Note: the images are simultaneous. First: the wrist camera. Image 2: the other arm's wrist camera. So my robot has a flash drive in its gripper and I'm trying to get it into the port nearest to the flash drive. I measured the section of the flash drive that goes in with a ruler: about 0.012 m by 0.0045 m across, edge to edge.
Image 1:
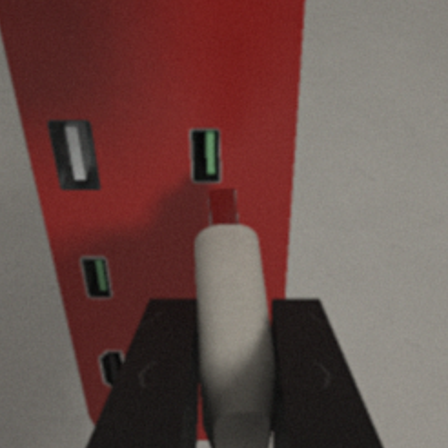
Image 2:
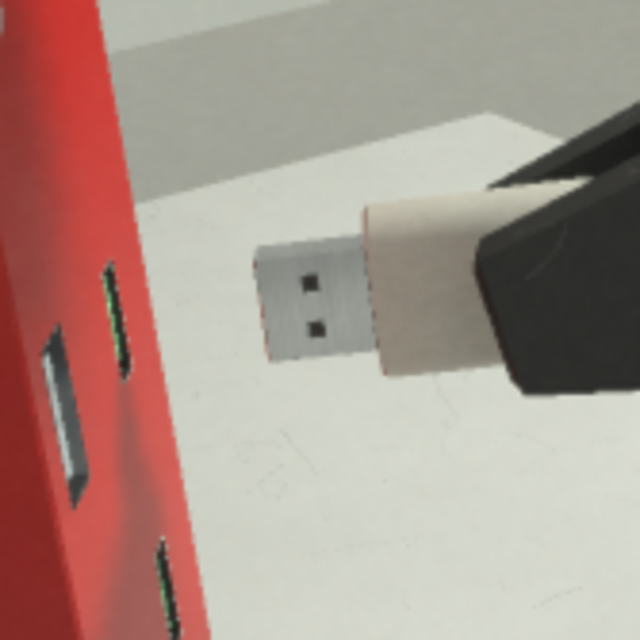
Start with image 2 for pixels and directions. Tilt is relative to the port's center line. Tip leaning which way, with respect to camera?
Toward the camera.
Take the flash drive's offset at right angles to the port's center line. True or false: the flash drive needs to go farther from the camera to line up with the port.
False
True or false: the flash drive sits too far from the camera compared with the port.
True
